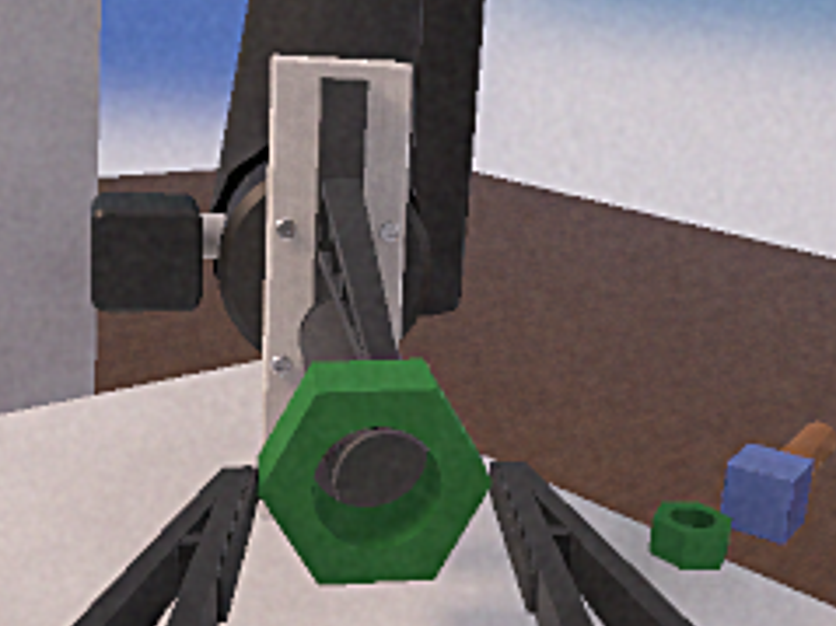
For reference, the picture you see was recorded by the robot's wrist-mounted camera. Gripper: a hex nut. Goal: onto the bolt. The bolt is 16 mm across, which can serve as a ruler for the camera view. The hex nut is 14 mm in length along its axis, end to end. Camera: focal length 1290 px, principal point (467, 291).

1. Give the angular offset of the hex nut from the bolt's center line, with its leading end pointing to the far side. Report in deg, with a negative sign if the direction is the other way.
-2
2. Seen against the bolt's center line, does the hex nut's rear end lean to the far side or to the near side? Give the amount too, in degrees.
Far side, 2°
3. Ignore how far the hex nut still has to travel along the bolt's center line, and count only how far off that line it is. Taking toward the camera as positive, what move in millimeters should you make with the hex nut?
-9.3 mm
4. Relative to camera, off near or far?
Near
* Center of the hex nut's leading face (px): (368, 450)
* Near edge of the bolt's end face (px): (373, 435)
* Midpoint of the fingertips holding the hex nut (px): (375, 480)
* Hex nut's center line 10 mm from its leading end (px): (374, 478)
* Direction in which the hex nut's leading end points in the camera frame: [-0.16, -0.23, 0.96]
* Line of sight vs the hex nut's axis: 21°
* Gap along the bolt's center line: 11.9 mm
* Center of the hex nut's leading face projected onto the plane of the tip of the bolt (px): (361, 425)
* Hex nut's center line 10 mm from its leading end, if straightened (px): (374, 475)
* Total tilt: 2°
